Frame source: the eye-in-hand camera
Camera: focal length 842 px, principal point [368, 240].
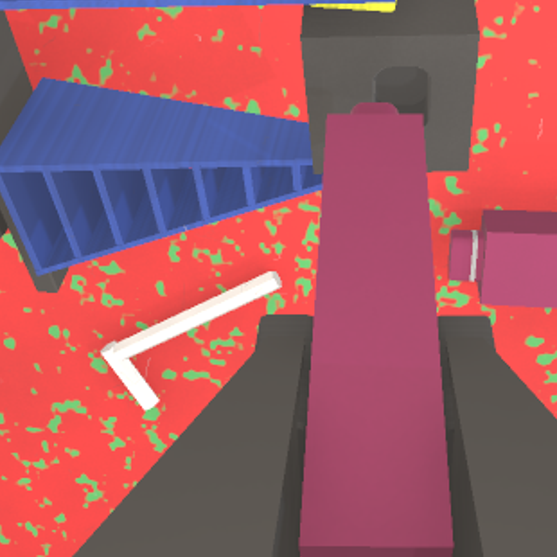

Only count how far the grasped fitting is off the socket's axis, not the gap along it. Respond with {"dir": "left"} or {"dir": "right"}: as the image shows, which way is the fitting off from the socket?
{"dir": "left"}

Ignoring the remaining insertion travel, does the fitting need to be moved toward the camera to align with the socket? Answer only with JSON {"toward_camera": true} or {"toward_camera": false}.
{"toward_camera": false}

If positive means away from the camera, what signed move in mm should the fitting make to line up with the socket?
+1 mm
